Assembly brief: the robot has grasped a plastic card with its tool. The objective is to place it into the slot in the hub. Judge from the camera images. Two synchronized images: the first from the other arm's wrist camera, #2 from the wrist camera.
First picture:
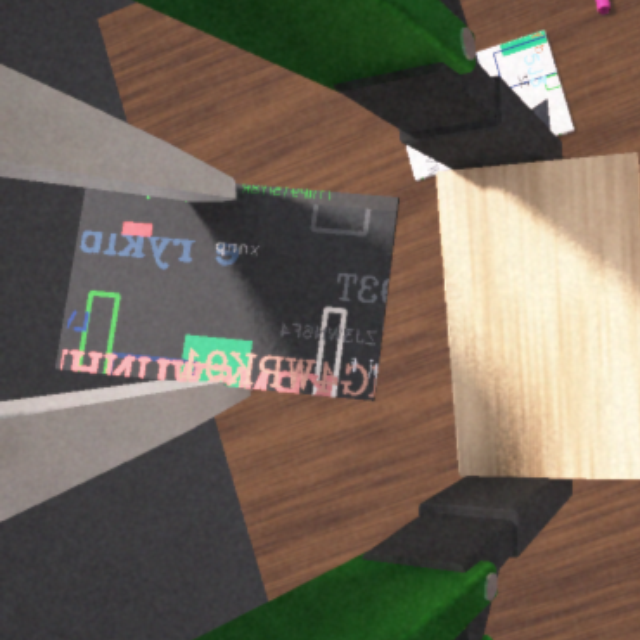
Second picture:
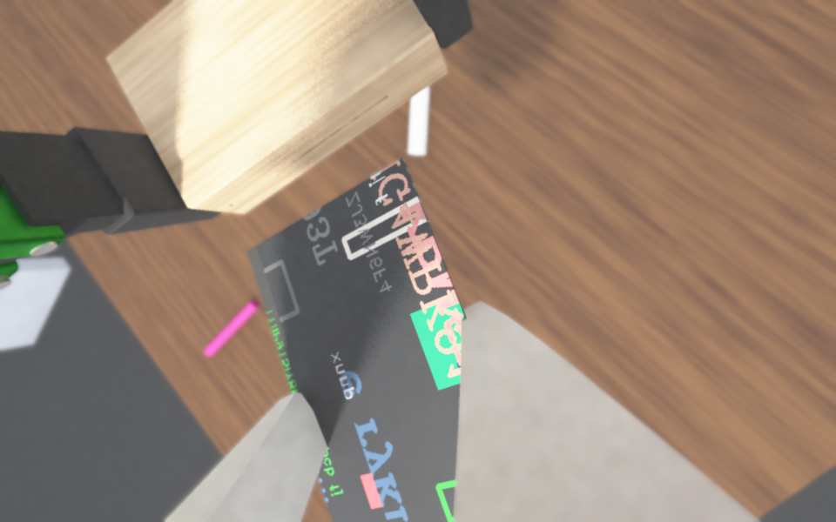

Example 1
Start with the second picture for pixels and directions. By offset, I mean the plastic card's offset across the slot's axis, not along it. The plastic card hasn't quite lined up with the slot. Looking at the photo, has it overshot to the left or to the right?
It has overshot to the left.

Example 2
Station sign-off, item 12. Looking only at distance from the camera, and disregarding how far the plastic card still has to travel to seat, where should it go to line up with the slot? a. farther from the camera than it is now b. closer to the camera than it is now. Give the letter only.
a

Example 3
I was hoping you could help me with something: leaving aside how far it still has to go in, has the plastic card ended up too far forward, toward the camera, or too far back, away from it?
forward

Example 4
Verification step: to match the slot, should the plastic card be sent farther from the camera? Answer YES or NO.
YES

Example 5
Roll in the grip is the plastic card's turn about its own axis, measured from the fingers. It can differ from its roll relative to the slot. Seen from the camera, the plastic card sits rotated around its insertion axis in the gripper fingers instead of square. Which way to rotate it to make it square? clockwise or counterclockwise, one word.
clockwise

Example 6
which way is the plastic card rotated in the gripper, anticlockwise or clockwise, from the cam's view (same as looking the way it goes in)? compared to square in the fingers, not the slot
anticlockwise

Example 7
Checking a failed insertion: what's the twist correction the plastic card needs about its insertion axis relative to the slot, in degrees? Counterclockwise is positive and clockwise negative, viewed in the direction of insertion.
-13°

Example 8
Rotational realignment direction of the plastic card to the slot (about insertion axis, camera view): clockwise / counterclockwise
clockwise

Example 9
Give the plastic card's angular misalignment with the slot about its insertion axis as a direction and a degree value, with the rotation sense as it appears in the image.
anticlockwise 13 deg

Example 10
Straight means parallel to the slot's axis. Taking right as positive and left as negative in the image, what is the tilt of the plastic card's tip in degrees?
10°

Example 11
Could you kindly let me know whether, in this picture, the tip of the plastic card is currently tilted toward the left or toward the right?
The tip is tilted toward the right.

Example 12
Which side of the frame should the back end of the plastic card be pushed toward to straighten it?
Right

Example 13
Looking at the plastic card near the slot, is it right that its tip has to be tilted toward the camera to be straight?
Yes

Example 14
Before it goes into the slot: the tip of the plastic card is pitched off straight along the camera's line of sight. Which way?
Away from the lens

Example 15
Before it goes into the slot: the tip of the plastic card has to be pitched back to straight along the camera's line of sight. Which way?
Toward the lens
